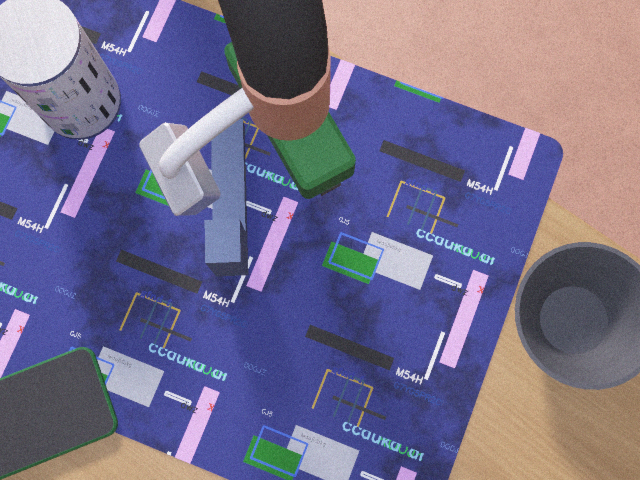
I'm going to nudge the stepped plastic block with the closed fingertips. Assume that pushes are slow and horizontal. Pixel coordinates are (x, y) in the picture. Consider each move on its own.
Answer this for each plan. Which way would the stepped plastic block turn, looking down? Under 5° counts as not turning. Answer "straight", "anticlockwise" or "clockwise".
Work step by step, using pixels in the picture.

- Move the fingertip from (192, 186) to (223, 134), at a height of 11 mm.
Center of mass: (228, 216)
Looking along the push, its line passes 39 mm left of the center of mass.
Pushing on the left turns it clockwise.
Answer: clockwise

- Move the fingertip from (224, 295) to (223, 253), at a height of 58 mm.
Center of mass: (228, 216)
The line of the push goes through the center of mass.
That leaves almost no lever to turn it.
Answer: straight

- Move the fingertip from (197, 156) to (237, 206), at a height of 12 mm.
Center of mass: (228, 216)
Looking along the push, its line passes 11 mm left of the center of mass.
Pushing on the left turns it clockwise.
Answer: clockwise

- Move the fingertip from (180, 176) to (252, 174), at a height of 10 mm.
Center of mass: (228, 216)
Looking along the push, its line passes 36 mm left of the center of mass.
Pushing on the left turns it clockwise.
Answer: clockwise

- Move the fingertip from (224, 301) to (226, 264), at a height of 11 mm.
Center of mass: (228, 216)
Looking along the push, its line passes 1 mm left of the center of mass.
That leaves almost no lever to turn it.
Answer: straight

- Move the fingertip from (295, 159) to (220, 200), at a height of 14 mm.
Center of mass: (228, 216)
Looking along the push, its line passes 16 mm right of the center of mass.
Pushing on the right turns it counterclockwise.
Answer: anticlockwise

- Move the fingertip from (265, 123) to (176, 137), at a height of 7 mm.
Center of mass: (228, 216)
Looking along the push, its line passes 75 mm right of the center of mass.
Pushing on the right turns it counterclockwise.
Answer: anticlockwise

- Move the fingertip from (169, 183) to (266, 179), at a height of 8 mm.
Center of mass: (228, 216)
Looking along the push, its line passes 32 mm left of the center of mass.
Pushing on the left turns it clockwise.
Answer: clockwise
